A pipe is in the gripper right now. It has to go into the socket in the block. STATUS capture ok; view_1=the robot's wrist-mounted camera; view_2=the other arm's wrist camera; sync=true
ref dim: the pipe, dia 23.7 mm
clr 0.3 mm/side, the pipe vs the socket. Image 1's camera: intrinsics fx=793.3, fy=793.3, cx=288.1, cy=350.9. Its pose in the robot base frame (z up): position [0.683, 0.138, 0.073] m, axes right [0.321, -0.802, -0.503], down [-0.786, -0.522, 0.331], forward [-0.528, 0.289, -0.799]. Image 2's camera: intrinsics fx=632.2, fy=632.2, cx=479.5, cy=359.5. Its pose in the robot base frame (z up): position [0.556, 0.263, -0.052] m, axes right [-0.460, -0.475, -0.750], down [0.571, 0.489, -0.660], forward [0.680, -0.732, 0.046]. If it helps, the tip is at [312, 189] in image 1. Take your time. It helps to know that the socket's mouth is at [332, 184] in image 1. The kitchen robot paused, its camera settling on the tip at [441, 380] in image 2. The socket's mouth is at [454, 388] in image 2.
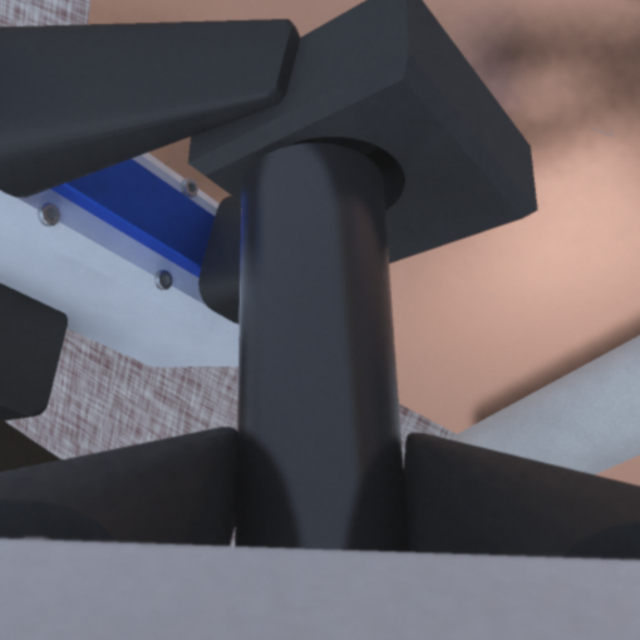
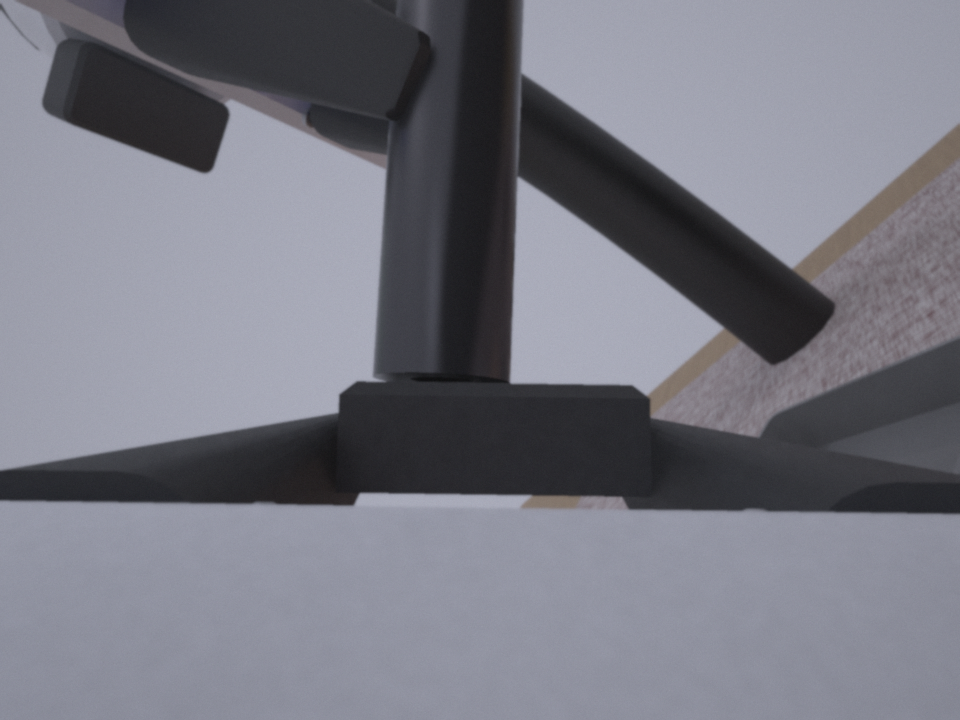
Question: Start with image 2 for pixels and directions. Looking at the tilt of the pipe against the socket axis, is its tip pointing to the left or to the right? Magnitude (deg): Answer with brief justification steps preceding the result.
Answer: Tip at [441, 380]
50 mm back along its center line: [455, 109]
If it were straight, that would be at [447, 104]
The difference has a component of 8.2 px to the right
At about 5.5 px/mm, that's 8.2 / 5.5 = 1.5 mm
Its back end leans asin(1.5 / 50) = 2° that way, so its tip points to the left
Answer: 2° left
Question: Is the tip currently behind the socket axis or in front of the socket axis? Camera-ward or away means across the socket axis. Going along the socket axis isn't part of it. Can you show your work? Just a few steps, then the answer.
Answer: Image 2: tip at [441, 380], socket at [454, 388]
Image 1: tip at [312, 189], socket at [332, 184]
Let g be the gap along the axis, d the offset away from image 2's camera, and s the offset to the right in image 2
s ≈ -2.2 mm
In image 2 it looks 1.3 mm out along the axis: 1.0 g - 0.06 d = 1.3
In image 1 it looks -3.3 mm across the axis (right is positive): 0.78 d + 0.62 s = -3.3
Solving: g = 1.2 mm, d = -2.5 mm
Answer: in front
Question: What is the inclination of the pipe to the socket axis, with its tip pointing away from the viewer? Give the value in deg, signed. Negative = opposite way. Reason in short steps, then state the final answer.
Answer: Tip at [441, 380]
50 mm back along its center line: [455, 109]
If it were straight, that would be at [447, 104]
The difference has a component of 4.4 px away from the viewer
At about 2.73 px/mm, that's 4.4 / 2.73 = 1.6 mm
Its back end leans asin(1.6 / 50) = 2° that way, so its tip points toward the viewer
Answer: -2
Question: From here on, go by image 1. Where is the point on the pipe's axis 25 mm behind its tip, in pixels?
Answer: [315, 322]
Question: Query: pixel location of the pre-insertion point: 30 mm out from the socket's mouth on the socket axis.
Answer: [329, 345]
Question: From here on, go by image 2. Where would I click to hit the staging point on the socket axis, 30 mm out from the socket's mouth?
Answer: [457, 223]
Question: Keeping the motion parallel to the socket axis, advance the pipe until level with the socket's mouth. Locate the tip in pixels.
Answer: [441, 387]
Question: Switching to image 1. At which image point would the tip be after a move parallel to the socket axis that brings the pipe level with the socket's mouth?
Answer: [312, 183]
